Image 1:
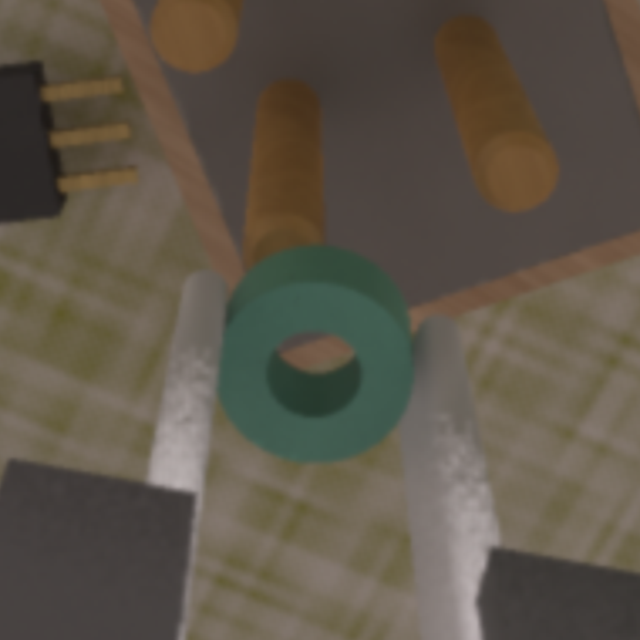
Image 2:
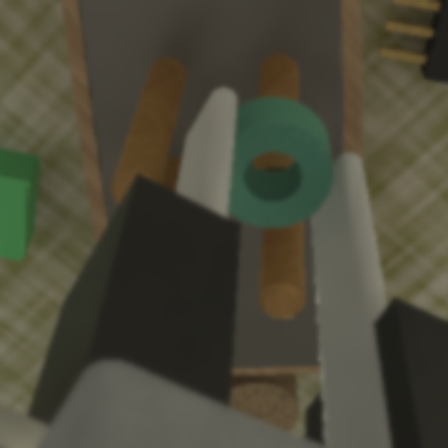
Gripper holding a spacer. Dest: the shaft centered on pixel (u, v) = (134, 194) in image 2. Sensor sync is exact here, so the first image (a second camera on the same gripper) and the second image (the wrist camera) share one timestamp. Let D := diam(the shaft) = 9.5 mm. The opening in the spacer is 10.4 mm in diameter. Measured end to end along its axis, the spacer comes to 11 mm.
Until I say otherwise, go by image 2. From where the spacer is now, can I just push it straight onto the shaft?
No. Swing the spacer's back end 2° to the left, pivoting on its leading end. Move the spacer 24.6 mm to the left and 15.5 mm away from the viewer. Then push it straight on.
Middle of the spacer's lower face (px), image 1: (317, 331)
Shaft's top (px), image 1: (517, 175)
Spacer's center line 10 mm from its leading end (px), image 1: (314, 370)
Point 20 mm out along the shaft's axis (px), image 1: (543, 241)
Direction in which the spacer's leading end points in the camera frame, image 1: [0.03, -0.31, 0.95]
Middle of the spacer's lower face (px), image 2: (271, 147)
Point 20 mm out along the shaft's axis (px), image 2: (118, 250)
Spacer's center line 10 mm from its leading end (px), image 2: (272, 174)
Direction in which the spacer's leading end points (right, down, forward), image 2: [-0.02, -0.36, 0.93]
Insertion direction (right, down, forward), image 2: [0.01, -0.36, 0.93]
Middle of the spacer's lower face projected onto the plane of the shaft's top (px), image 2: (271, 146)
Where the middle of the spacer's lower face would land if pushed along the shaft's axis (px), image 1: (316, 329)
